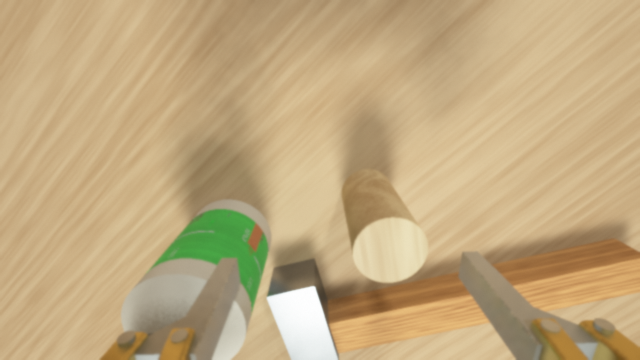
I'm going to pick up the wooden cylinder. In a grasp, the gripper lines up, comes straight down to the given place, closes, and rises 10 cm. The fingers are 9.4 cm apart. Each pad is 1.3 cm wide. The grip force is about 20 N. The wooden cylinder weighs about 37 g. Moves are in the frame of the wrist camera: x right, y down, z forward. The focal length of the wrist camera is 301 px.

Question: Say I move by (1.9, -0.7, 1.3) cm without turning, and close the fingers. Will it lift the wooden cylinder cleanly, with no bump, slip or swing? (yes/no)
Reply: yes

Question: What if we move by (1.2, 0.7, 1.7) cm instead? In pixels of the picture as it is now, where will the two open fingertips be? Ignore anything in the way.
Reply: (272, 274) and (468, 269)
